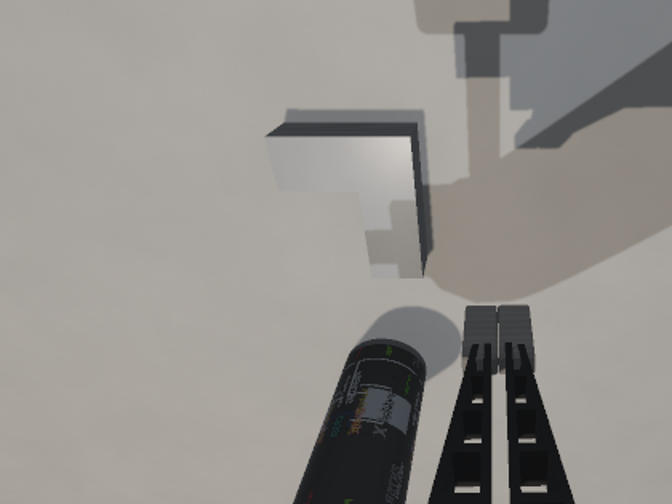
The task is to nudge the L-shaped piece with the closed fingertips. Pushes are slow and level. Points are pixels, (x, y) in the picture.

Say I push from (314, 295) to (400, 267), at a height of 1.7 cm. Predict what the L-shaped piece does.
It slides, and turns counterclockwise by about 15° (seen from above).
